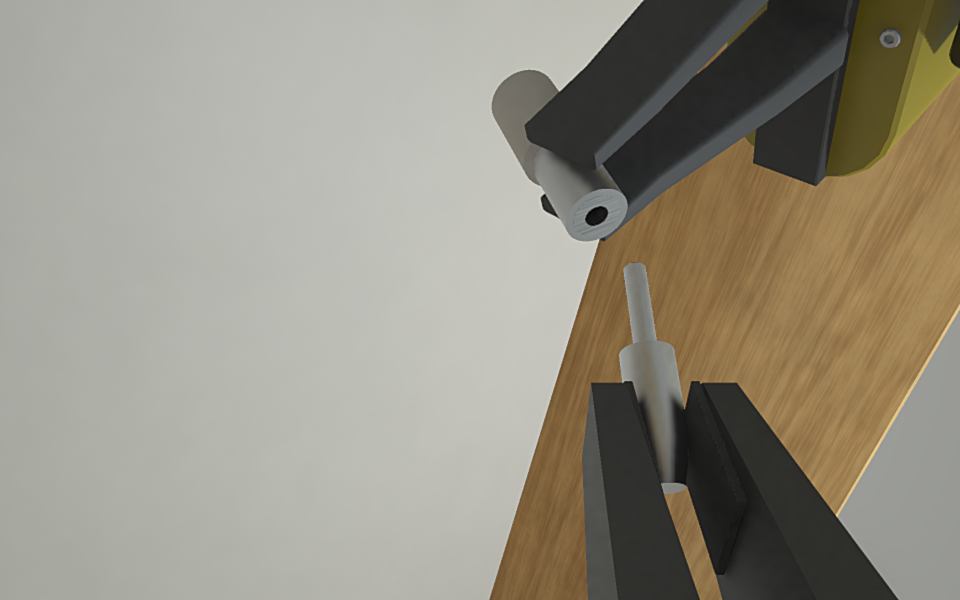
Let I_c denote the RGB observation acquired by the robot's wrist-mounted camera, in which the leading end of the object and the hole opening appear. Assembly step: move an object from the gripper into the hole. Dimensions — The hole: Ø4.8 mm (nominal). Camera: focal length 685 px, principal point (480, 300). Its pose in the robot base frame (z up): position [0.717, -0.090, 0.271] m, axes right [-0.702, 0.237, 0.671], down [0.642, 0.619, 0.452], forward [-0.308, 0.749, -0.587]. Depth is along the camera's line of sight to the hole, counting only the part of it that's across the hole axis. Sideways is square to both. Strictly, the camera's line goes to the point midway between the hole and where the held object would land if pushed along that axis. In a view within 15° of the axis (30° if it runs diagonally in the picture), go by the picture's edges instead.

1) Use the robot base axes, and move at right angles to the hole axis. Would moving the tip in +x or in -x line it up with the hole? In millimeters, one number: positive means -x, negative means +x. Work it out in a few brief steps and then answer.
Move right ≈ -0.8 mm, along [-0.85, -0.29, 0.44]
Move away from the camera ≈ -4.2 mm, along [-0.26, 0.96, 0.13]
x: -0.8 × -0.85 + -4.2 × -0.26 = 1.8 mm
=> -1.8

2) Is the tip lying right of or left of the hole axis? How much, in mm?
0.8 mm right

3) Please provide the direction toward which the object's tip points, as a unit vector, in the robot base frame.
[-0.71, -0.13, -0.69]

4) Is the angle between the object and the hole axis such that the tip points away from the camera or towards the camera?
towards

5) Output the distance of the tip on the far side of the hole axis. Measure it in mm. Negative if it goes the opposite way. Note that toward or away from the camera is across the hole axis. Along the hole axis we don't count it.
+4.2

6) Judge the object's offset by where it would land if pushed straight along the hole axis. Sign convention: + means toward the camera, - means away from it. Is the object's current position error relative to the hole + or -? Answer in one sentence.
The error is -.
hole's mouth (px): (596, 215)
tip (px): (634, 266)
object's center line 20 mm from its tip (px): (648, 363)
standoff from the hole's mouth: 11.9 mm
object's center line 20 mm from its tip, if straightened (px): (685, 346)
